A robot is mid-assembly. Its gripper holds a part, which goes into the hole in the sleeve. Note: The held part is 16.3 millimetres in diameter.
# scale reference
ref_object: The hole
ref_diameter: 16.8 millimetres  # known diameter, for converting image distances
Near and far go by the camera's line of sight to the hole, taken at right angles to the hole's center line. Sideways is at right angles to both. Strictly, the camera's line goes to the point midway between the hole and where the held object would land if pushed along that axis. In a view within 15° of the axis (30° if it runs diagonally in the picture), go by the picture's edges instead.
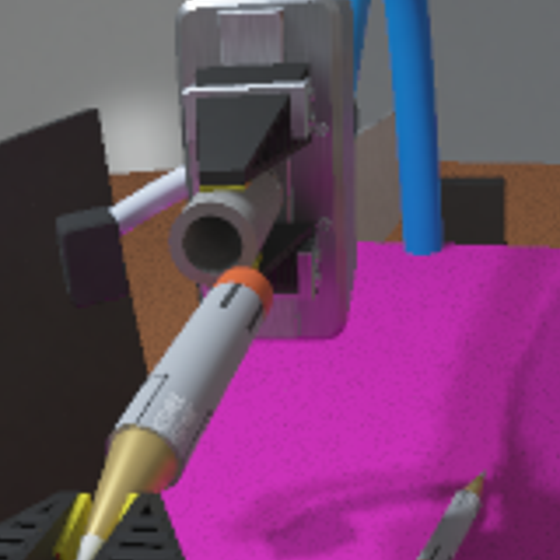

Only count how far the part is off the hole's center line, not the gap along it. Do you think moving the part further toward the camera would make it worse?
No
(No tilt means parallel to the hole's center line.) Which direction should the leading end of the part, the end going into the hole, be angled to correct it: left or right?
left
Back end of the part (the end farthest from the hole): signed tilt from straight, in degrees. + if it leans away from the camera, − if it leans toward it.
5°
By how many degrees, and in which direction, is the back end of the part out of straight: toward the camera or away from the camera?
5°, away from the camera
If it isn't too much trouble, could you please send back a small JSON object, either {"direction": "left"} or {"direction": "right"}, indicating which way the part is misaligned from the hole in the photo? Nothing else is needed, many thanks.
{"direction": "right"}
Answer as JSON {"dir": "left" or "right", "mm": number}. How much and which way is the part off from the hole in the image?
{"dir": "right", "mm": 14.3}
